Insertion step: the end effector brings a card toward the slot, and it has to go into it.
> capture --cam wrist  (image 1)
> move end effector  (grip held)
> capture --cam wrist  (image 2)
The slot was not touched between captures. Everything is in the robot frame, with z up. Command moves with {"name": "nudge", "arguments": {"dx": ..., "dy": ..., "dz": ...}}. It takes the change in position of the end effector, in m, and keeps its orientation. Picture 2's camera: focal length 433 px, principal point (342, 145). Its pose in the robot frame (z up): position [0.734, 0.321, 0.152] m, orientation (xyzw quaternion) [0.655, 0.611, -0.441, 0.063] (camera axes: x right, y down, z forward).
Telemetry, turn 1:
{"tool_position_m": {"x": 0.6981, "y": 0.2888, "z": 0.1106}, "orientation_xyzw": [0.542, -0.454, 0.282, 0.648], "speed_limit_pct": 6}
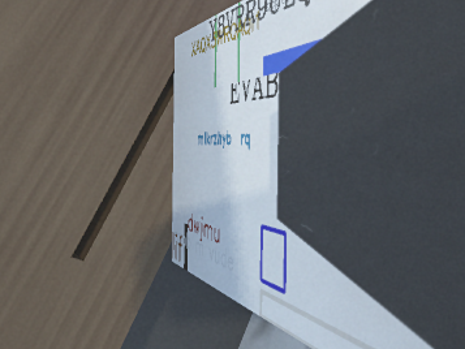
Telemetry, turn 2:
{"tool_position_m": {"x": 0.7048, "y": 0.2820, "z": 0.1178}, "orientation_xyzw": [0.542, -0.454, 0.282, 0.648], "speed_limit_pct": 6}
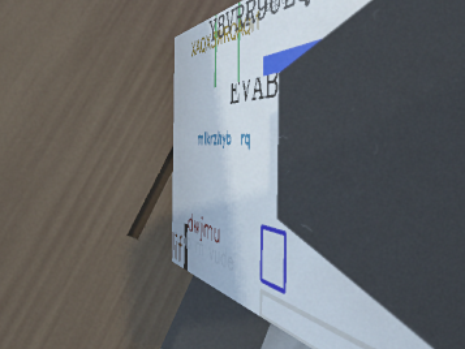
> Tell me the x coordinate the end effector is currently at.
0.7048
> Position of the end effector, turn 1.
{"x": 0.6981, "y": 0.2888, "z": 0.1106}
